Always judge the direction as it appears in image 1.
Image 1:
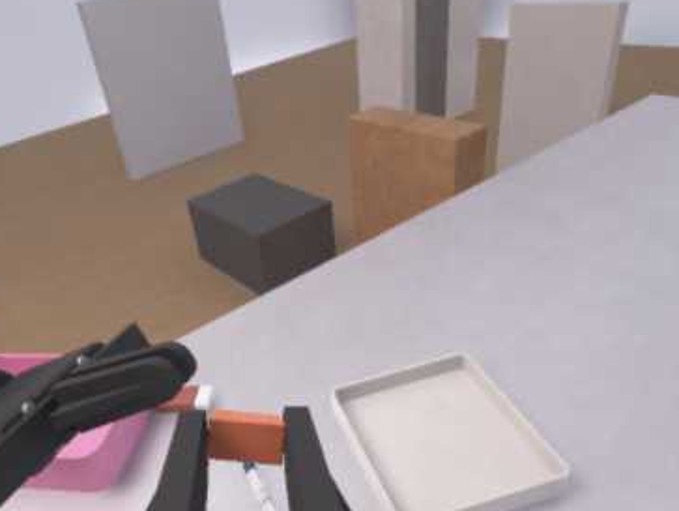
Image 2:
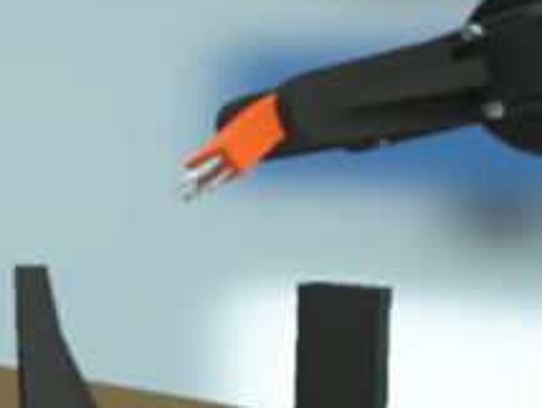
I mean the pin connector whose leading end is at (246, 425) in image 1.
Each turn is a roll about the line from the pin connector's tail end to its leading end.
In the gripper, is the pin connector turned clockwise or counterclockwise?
Clockwise

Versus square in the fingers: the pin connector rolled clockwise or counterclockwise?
Clockwise
